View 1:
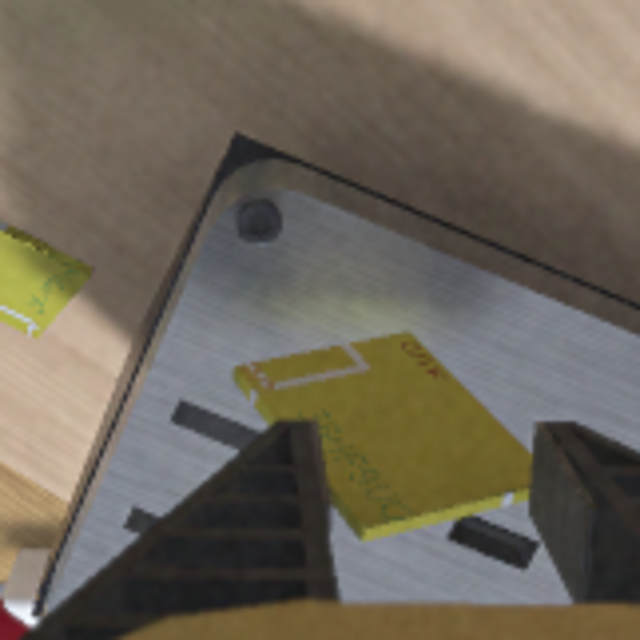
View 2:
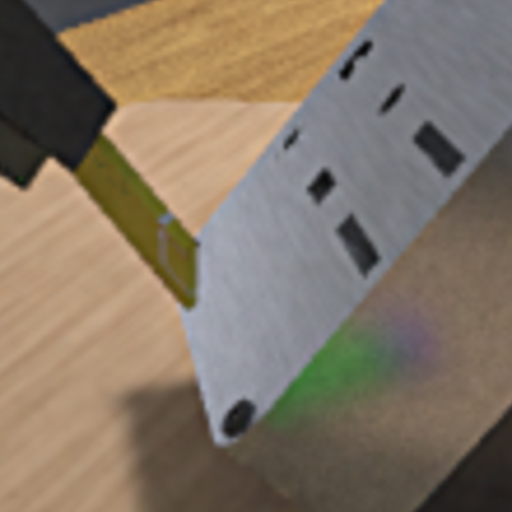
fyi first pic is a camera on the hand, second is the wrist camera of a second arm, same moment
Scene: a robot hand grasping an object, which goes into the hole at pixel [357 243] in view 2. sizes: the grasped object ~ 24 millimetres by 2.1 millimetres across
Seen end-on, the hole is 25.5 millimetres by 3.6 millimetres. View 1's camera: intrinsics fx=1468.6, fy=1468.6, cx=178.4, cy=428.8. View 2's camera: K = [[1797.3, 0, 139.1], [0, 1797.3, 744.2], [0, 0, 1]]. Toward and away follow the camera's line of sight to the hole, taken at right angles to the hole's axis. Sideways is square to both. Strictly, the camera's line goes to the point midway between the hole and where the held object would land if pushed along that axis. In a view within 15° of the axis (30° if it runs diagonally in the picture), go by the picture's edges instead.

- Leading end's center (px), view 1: (321, 354)
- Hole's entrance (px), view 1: (261, 446)
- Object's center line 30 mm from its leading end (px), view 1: (453, 499)
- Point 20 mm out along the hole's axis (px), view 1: (263, 498)
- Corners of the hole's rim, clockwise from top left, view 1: (179, 398), (353, 469), (341, 492), (169, 422)
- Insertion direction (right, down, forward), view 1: [0.04, -0.31, 0.95]
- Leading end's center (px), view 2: (192, 280)
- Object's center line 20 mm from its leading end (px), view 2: (106, 177)
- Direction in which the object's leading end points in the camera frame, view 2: [0.63, 0.77, -0.10]
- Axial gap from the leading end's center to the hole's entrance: 15.6 mm
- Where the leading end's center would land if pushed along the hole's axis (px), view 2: (273, 343)
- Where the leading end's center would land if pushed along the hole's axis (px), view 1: (315, 323)
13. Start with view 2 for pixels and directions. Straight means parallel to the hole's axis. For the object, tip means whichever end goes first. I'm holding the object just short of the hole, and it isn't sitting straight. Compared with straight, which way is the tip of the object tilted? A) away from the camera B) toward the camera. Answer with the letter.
B
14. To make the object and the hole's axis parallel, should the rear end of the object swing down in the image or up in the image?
Down
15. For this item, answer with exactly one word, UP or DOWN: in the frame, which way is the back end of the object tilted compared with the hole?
UP
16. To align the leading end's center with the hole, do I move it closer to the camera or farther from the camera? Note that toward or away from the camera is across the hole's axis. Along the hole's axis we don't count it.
Closer
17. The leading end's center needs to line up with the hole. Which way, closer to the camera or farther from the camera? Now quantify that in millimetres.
Closer, 2.1 mm
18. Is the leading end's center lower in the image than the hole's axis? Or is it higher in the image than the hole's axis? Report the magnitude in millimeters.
Lower, 18.4 mm
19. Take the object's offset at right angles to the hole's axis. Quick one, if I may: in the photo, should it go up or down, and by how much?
Up, 18.4 mm
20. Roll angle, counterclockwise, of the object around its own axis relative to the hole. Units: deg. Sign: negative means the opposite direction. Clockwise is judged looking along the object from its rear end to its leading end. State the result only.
23
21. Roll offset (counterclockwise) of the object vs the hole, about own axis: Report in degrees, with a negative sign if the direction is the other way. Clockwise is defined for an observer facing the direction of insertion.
23
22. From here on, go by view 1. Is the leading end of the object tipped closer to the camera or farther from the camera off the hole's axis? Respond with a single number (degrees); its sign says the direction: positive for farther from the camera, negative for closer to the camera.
-22
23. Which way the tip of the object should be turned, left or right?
It should be turned to the right.
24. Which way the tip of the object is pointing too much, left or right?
It points too much to the left.
